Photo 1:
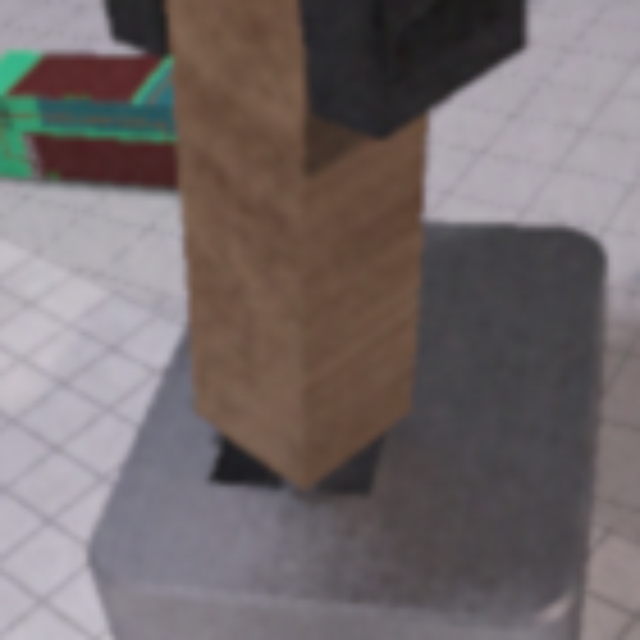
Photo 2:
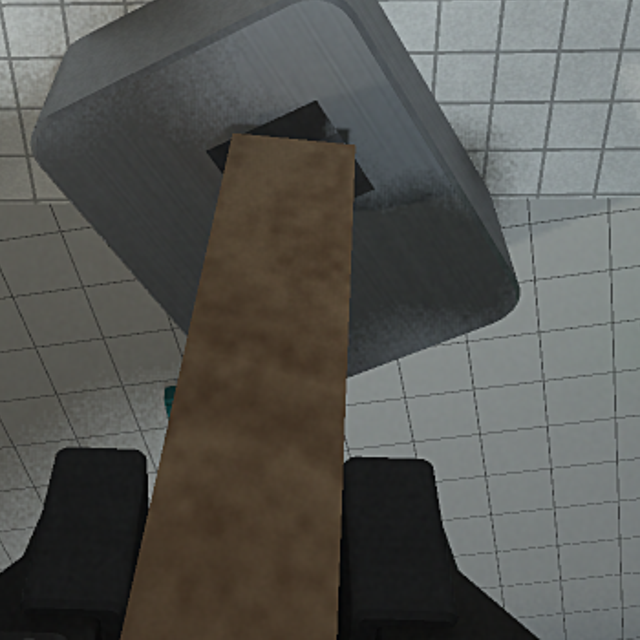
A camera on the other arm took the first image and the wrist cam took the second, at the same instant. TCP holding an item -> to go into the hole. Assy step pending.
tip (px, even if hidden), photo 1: (302, 418)
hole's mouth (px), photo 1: (305, 433)
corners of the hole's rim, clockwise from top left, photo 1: (247, 376), (397, 385), (369, 496), (206, 483)
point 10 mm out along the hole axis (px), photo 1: (296, 373)
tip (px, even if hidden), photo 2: (291, 180)
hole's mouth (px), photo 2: (291, 170)
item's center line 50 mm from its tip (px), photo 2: (252, 494)
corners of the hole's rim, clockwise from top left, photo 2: (205, 151), (316, 99), (375, 189), (268, 234)
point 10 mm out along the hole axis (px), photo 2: (291, 212)
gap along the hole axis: 3 mm
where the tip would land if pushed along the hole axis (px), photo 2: (291, 170)
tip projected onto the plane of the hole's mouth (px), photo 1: (305, 433)
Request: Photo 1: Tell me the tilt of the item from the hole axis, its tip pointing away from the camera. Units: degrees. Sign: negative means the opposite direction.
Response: 2
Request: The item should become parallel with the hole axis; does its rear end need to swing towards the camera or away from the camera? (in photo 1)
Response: away
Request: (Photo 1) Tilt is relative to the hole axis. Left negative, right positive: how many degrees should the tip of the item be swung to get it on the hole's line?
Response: 6°
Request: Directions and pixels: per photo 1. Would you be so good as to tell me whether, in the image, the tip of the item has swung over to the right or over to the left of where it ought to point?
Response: It has swung 6° over to the left.
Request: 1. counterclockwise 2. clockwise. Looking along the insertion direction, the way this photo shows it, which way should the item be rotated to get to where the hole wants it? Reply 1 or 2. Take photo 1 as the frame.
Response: 1
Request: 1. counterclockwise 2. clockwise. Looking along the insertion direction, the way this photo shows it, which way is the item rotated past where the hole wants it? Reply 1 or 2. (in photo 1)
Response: 2
